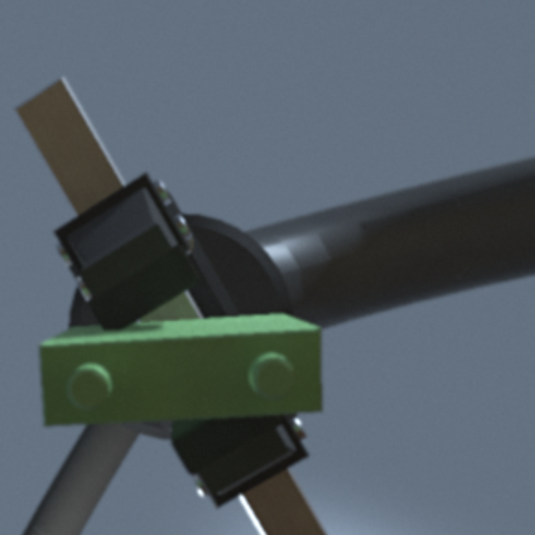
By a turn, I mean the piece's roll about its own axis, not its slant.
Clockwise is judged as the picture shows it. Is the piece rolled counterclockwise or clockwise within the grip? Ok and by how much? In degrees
28° clockwise
